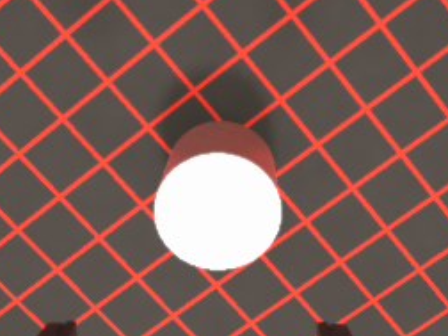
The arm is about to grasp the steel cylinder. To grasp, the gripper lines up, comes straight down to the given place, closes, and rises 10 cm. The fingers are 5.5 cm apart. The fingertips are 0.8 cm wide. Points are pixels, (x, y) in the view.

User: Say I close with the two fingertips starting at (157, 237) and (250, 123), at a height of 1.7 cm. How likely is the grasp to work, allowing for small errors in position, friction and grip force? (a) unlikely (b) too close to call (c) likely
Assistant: c
